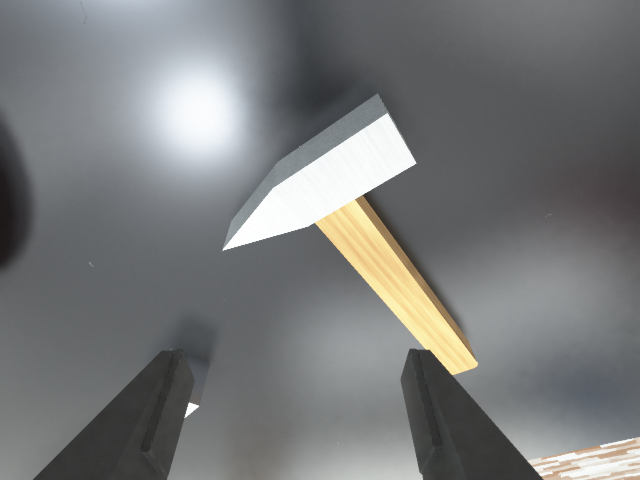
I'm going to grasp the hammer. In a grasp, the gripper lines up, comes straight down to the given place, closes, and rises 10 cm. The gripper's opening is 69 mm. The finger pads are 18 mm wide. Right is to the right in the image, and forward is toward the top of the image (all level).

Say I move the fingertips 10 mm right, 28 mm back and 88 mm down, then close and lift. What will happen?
A finger hits the hammer on the way in.

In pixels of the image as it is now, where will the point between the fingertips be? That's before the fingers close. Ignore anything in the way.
(322, 252)

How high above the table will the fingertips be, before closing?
9 mm
